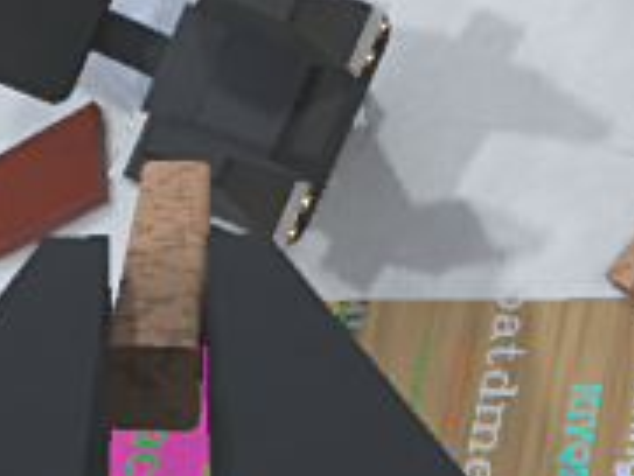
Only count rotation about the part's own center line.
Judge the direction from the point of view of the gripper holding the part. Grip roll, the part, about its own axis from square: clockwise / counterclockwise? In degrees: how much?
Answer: 0°

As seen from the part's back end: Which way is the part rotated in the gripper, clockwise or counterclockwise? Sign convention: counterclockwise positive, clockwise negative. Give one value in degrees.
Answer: 0
